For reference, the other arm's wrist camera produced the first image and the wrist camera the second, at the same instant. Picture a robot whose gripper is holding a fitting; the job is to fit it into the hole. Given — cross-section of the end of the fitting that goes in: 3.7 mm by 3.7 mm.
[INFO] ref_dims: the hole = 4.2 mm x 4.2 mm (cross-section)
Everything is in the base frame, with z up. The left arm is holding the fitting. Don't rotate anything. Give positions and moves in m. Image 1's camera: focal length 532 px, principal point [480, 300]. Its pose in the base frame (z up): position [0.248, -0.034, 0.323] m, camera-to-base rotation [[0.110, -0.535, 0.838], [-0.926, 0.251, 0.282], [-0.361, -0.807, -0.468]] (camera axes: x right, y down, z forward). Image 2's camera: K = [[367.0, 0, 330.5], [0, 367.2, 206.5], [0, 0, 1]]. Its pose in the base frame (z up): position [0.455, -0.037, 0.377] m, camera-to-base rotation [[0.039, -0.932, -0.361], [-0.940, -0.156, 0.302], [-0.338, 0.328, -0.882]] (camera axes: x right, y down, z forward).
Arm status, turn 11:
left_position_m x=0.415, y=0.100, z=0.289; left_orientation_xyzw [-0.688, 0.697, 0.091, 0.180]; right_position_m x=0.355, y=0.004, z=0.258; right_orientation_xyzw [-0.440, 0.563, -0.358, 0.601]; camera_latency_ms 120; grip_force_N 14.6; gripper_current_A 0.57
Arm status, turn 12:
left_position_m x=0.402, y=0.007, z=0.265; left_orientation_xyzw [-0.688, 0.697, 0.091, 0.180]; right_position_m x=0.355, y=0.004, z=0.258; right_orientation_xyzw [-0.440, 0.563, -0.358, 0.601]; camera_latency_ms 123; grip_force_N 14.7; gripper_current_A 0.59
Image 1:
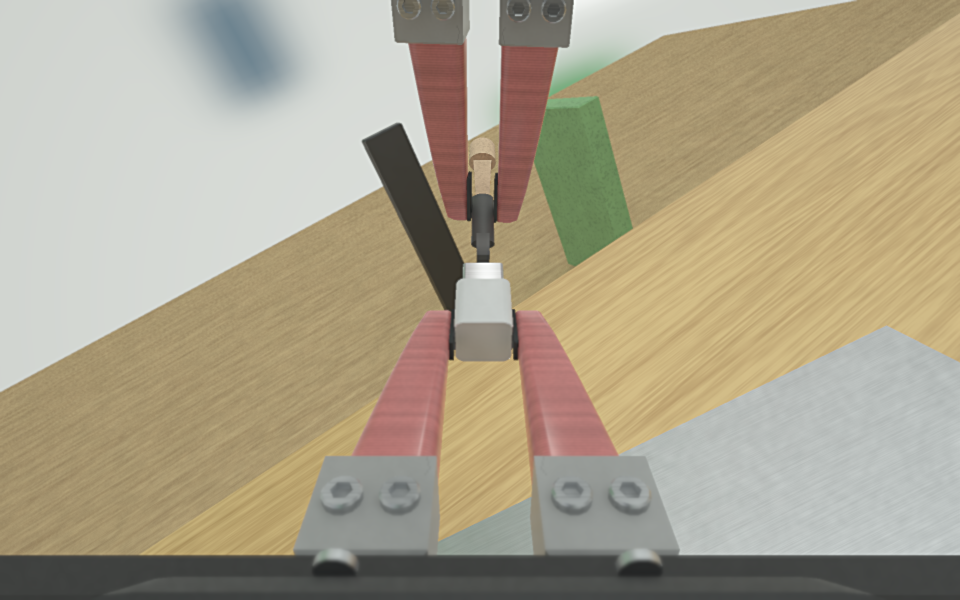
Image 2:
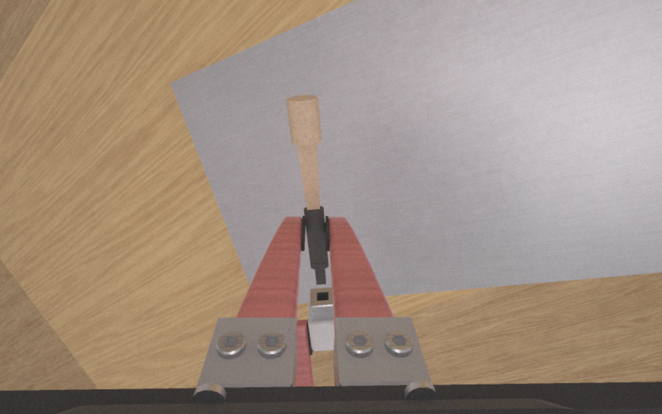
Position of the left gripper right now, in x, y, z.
x=0.402, y=0.007, z=0.265
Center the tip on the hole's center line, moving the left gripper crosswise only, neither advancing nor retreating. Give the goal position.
x=0.402, y=0.007, z=0.265
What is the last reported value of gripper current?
0.59 A
